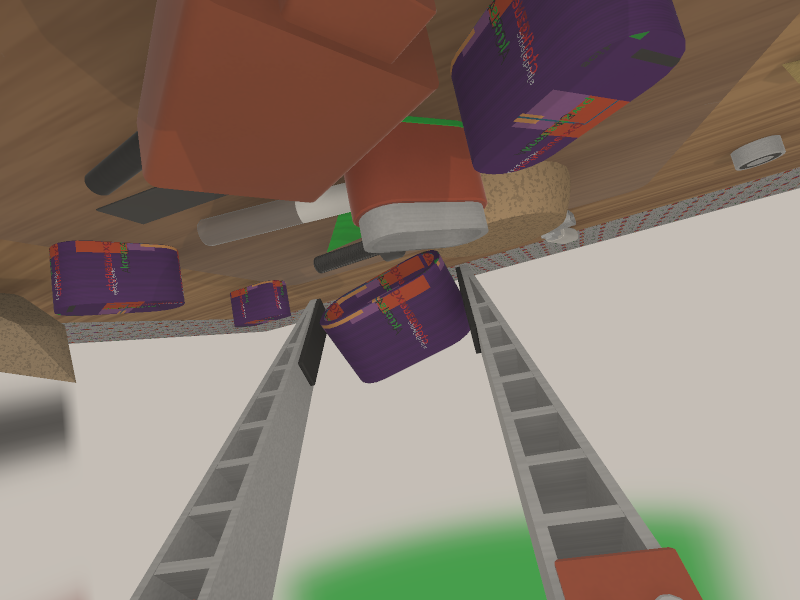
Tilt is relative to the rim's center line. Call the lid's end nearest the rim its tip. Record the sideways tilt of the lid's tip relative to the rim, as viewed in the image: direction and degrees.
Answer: Left, 18.3°
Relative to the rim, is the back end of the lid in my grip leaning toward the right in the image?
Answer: Yes
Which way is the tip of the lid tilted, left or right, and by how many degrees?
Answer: Left, 18.3 degrees
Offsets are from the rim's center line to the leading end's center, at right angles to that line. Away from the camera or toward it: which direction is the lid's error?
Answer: Away from the camera.
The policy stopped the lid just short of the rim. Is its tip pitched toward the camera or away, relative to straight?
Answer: Its tip is pitched toward the camera.
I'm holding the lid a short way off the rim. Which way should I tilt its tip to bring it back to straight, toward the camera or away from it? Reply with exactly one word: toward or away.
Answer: away
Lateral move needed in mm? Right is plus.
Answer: 22 mm
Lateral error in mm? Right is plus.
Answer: -22 mm
